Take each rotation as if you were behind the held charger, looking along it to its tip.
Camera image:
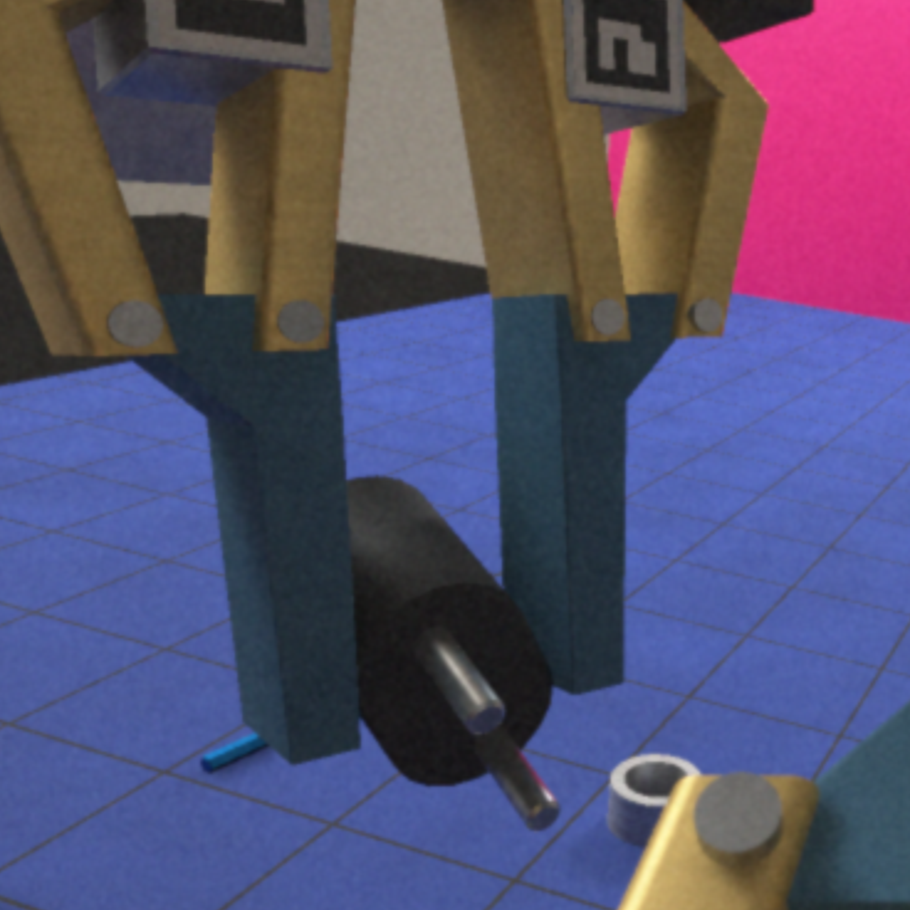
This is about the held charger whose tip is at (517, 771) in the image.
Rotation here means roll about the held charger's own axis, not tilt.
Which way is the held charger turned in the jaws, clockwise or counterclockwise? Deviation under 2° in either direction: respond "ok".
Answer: Clockwise
